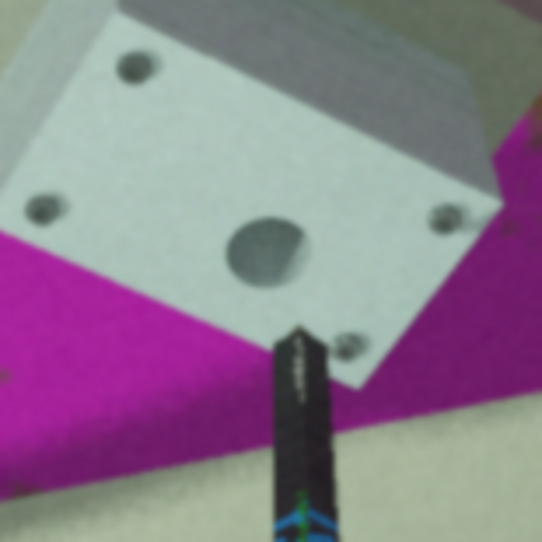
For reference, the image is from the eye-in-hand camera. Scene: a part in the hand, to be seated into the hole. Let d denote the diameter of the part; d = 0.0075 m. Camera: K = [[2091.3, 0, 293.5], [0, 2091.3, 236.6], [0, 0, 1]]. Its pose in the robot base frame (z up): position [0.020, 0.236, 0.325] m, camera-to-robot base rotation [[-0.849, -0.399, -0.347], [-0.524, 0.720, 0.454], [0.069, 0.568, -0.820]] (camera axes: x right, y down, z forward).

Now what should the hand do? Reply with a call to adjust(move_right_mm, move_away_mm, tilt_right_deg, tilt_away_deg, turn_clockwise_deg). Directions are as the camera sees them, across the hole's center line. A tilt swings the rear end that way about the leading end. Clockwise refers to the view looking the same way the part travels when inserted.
adjust(-2.8, 0.5, 2, 15, 0)
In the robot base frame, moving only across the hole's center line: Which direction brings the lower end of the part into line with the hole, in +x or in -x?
+x
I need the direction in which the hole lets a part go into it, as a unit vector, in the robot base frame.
[0.00, 0.00, -1.00]
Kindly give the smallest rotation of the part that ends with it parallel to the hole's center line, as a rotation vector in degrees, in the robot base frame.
[-11, -10, 0]
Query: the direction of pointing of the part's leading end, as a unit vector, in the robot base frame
[-0.18, 0.18, -0.97]
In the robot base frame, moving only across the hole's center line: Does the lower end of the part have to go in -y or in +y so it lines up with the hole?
+y
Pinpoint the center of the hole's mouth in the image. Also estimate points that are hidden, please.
(268, 253)
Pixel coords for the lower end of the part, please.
(298, 326)
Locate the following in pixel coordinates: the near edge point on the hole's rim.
(264, 217)
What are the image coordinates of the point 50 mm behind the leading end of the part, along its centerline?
(304, 517)
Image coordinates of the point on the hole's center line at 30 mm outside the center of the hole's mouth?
(284, 399)
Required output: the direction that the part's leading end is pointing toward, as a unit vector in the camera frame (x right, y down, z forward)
[-0.01, -0.34, 0.94]
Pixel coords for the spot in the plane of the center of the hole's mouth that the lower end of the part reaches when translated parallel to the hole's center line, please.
(289, 248)
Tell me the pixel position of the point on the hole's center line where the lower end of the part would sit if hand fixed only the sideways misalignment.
(277, 332)
